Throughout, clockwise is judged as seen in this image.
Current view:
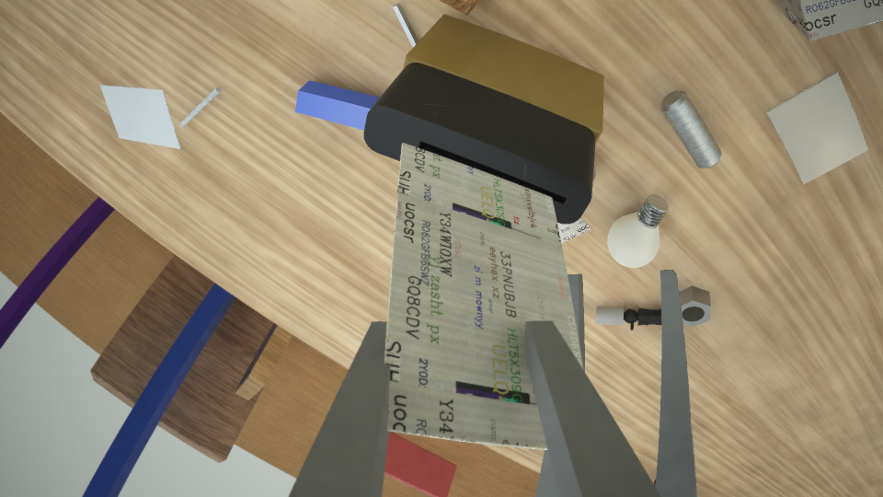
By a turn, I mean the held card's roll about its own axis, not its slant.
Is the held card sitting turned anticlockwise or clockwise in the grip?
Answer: Clockwise
